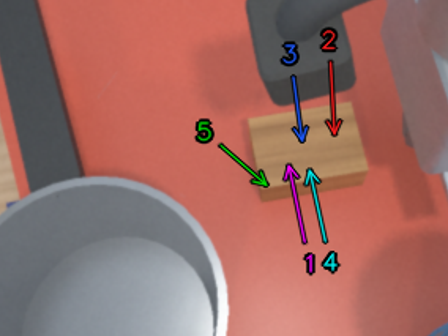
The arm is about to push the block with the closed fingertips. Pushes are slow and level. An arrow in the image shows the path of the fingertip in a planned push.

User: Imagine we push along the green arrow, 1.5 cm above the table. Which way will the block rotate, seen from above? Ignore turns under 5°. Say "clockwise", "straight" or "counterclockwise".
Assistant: counterclockwise
